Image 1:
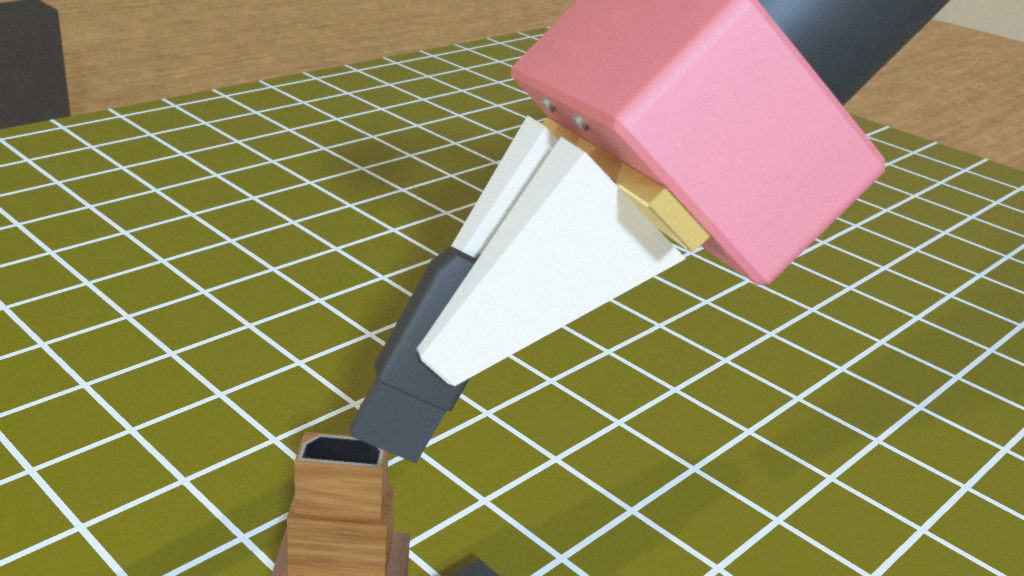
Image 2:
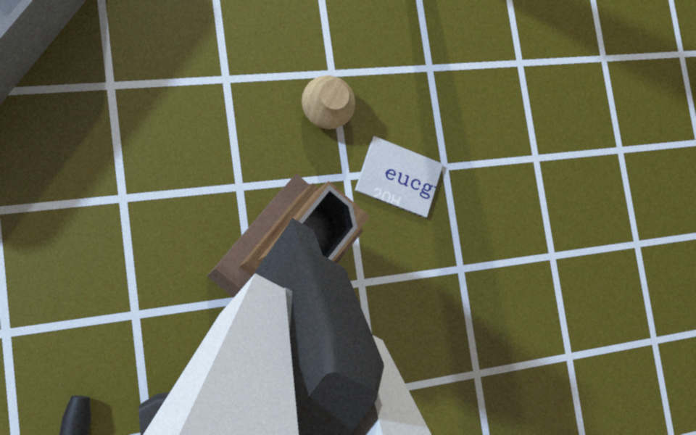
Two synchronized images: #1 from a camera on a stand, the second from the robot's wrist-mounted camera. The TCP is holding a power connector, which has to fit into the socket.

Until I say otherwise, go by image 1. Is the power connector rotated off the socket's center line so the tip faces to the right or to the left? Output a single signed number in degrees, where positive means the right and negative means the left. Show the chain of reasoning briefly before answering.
Tip at (381, 442)
20 mm back along its center line: (415, 382)
If it were straight, that would be at (383, 383)
The difference has a component of 32.3 px to the right
At about 3.66 px/mm, that's 32.3 / 3.66 = 8.8 mm
Its tail end leans asin(8.8 / 20) = 26° that way, so its tip points to the left
Answer: -26

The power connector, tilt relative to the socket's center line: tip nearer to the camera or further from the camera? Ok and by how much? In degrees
14° nearer

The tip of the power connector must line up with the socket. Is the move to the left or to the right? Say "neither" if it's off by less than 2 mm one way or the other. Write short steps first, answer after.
Tip at (381, 442), socket at (342, 450)
Gap along the axis ≈ 6.0 mm
Pushed straight in, it lands at (381, 459)
Its miss has a component of 38.8 px to the right
Scale that way ≈ 3.55 px/mm
Offset = 38.8 / 3.55 = 10.9 mm
Answer: Left

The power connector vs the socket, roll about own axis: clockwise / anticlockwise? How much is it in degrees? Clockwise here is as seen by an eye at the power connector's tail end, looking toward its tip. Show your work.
Across its tip, its midline runs from (348, 428) to (414, 456)
Matched to the socket, that would run from (348, 426) to (414, 458)
So it's rolled about 10° anticlockwise
Answer: 10° anticlockwise

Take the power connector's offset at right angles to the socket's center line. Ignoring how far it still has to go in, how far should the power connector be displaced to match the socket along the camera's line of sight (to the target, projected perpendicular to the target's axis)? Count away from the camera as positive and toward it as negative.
+4.4 mm

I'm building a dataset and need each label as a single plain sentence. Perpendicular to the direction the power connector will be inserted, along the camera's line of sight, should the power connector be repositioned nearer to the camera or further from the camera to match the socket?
It should be repositioned further from the camera.
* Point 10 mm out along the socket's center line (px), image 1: (343, 421)
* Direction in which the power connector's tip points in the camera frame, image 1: [-0.49, 0.86, 0.16]
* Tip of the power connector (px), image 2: (285, 262)
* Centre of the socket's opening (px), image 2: (319, 235)
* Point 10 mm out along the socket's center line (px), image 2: (328, 231)
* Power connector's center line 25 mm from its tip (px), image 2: (298, 316)
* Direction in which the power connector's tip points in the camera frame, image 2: [-0.19, -0.38, 0.91]
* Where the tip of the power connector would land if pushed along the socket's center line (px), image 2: (281, 263)

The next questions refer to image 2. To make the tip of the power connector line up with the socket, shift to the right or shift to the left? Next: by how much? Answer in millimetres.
9.4 mm right

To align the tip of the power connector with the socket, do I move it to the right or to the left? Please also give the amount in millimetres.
9.4 mm right

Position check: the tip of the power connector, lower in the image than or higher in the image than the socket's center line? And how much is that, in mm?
7.1 mm lower

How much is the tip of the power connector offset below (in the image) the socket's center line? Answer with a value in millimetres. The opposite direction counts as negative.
7.1
